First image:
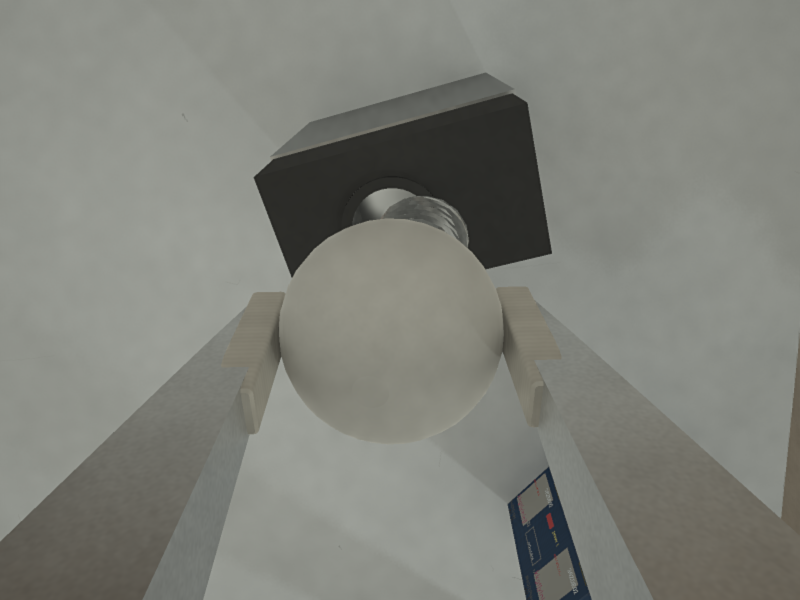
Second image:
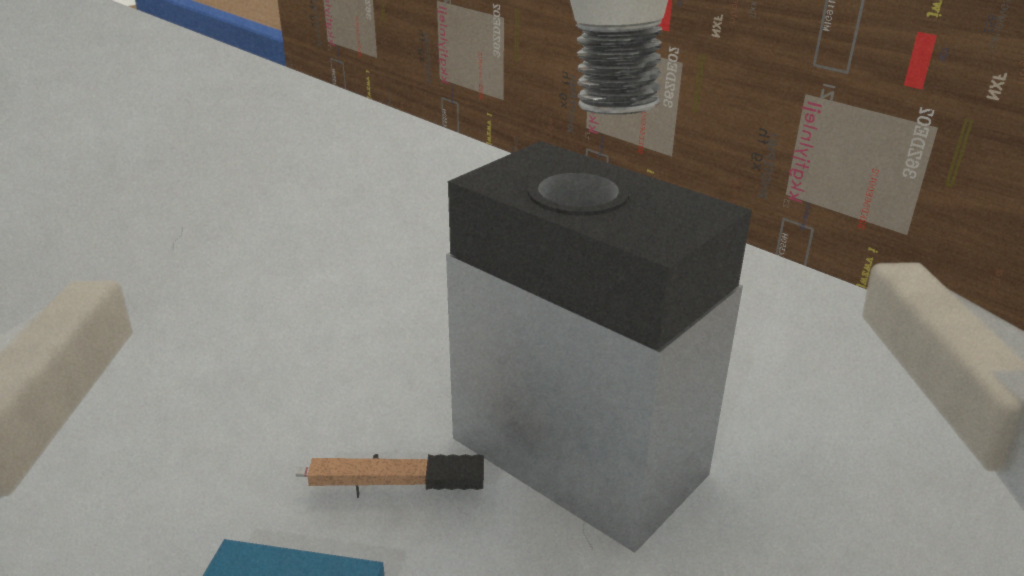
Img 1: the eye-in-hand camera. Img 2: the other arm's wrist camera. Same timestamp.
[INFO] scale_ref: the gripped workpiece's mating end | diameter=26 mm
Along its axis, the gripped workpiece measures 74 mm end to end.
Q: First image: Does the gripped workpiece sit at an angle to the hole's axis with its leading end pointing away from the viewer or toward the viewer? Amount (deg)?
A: 0°

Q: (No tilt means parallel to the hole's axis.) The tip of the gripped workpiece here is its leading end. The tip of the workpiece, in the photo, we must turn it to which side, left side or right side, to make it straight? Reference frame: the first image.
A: left

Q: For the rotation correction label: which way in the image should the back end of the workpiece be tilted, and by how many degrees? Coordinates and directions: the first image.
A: Right, 7°

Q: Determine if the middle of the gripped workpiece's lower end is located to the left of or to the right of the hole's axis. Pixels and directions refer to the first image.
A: right

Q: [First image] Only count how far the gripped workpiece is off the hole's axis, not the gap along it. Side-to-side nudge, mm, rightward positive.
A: -9 mm

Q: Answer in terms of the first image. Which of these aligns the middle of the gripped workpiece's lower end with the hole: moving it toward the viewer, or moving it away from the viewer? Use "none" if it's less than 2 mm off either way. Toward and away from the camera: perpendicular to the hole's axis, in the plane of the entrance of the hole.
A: away

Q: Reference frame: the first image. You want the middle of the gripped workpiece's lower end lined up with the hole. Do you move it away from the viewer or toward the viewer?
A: away
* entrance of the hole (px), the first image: (392, 228)
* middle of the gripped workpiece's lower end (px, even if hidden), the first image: (422, 239)
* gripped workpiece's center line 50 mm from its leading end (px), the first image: (394, 322)
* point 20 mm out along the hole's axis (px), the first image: (390, 249)
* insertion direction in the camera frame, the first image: [0.02, -0.43, 0.90]
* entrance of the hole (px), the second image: (578, 189)
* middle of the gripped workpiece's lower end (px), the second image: (619, 105)
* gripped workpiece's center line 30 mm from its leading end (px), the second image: (619, 4)
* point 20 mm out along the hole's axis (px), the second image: (581, 132)
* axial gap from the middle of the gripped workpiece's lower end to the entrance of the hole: 30 mm
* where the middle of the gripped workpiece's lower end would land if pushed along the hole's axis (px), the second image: (612, 194)
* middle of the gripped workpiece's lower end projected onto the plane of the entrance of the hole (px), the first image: (421, 208)

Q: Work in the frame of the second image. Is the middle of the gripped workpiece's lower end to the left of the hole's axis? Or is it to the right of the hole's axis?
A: right

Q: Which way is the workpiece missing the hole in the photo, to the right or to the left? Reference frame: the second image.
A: It's missing it to the right.
